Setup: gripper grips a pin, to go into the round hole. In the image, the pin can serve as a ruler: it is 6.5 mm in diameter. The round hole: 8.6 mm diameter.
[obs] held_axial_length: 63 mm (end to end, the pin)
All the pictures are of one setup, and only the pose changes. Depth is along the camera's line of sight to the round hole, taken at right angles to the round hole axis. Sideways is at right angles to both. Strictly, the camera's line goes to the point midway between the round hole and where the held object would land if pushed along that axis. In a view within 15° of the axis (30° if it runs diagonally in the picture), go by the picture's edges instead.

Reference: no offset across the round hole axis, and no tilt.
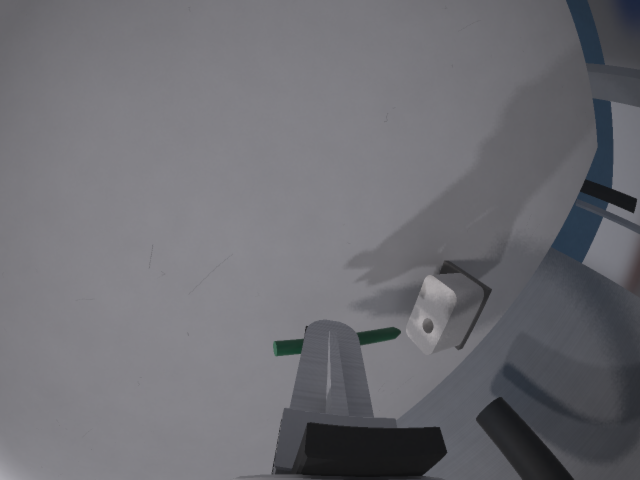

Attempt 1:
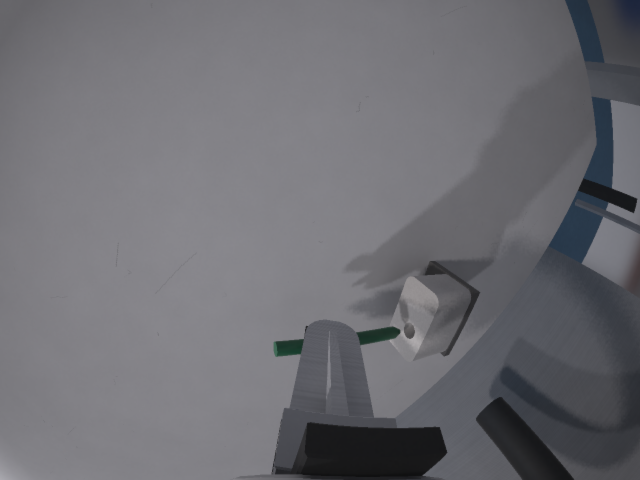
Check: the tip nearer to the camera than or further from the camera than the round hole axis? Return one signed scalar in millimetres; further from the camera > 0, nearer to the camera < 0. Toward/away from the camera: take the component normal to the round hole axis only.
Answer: 1.7

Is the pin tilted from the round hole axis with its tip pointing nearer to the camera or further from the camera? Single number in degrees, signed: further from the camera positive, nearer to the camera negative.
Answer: 0.4
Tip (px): (398, 331)
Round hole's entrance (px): (409, 330)

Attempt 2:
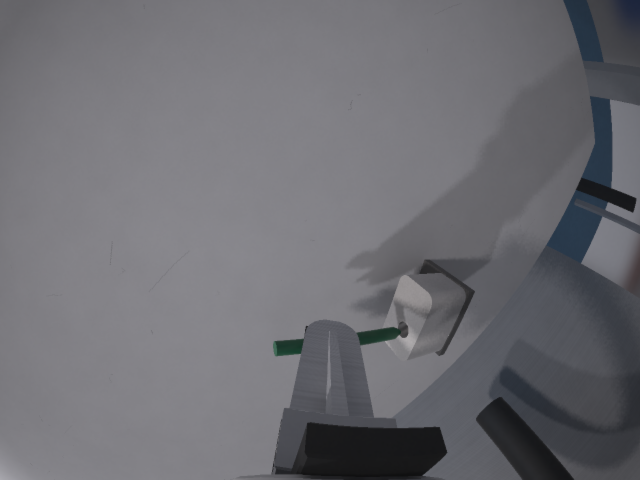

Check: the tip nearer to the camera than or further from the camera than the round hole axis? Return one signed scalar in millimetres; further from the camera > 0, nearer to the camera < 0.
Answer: 0.5

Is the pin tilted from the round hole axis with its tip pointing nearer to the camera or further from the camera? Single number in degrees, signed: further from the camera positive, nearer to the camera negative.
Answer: -0.1
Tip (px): (399, 331)
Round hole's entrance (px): (403, 329)

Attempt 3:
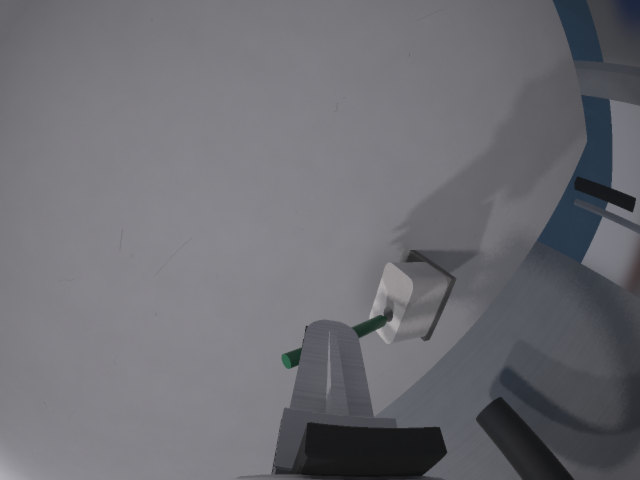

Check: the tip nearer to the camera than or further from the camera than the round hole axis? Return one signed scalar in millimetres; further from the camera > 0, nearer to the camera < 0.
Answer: -0.9

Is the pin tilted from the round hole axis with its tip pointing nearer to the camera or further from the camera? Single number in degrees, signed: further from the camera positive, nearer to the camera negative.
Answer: 14.7
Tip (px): (385, 318)
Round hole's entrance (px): (388, 314)

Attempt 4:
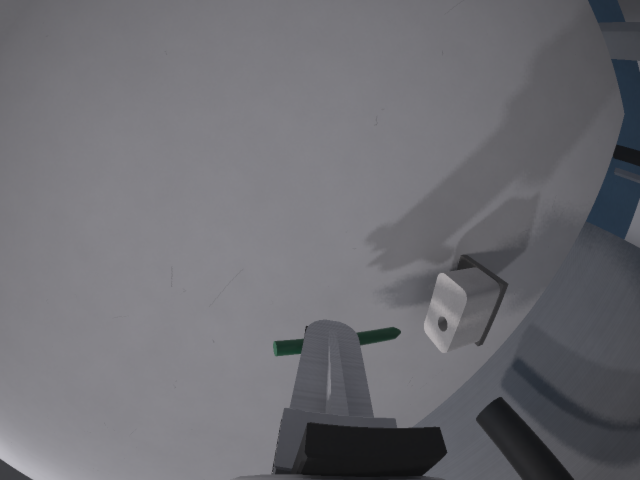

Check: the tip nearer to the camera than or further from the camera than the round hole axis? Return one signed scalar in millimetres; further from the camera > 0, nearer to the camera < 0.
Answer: 1.4

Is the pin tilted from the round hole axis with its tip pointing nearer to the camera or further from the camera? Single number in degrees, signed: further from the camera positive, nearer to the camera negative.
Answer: 10.7
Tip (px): (399, 331)
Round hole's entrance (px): (442, 323)

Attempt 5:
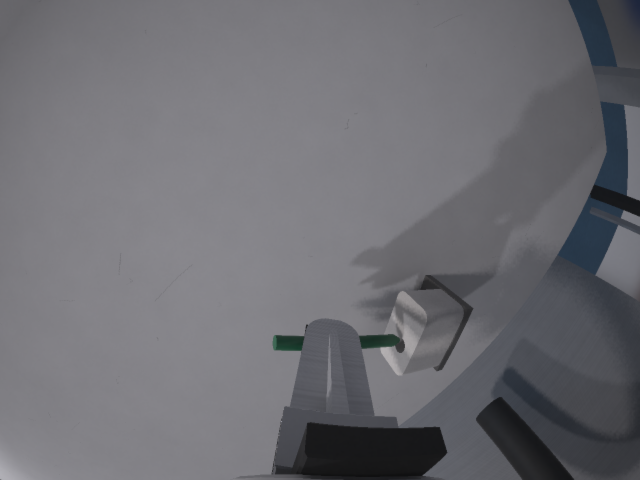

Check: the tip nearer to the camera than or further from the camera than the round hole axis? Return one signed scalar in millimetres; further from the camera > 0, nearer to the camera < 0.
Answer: -1.7

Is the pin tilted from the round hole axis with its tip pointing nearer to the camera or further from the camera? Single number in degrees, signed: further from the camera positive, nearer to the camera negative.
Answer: 4.4
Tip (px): (398, 339)
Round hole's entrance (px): (399, 344)

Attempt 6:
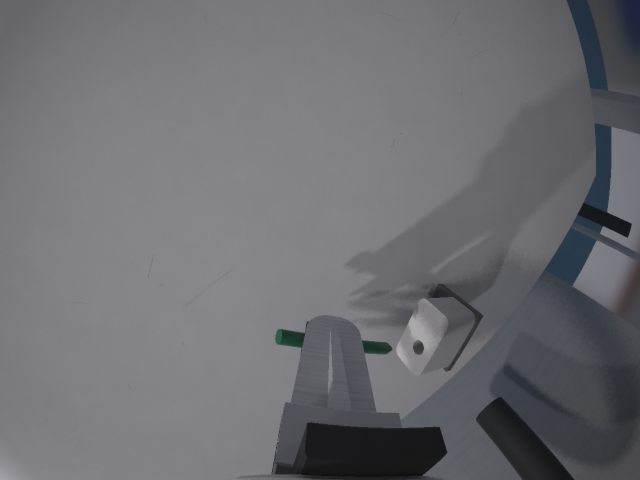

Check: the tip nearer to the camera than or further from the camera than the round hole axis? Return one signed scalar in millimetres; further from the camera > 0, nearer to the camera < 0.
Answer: 0.6

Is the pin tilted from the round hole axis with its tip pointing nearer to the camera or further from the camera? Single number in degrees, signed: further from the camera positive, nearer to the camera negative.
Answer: 8.5
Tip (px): (390, 348)
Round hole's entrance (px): (418, 347)

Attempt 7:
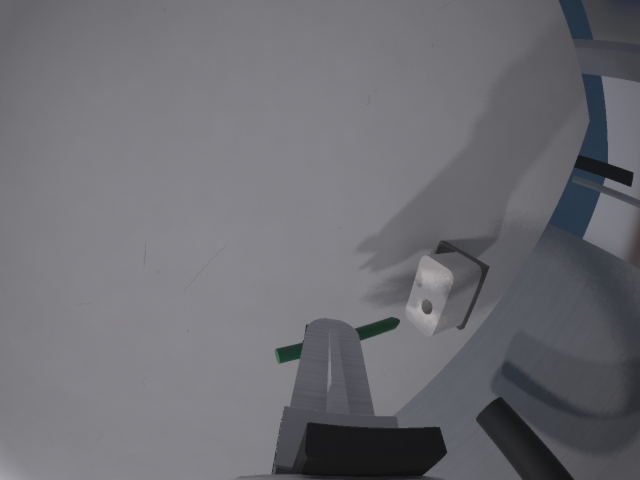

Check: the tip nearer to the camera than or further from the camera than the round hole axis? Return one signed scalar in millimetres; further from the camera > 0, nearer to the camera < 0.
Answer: 1.5

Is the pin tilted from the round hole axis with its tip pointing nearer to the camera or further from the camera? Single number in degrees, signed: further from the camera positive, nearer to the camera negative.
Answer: 1.0
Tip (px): (398, 321)
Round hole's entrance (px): (426, 307)
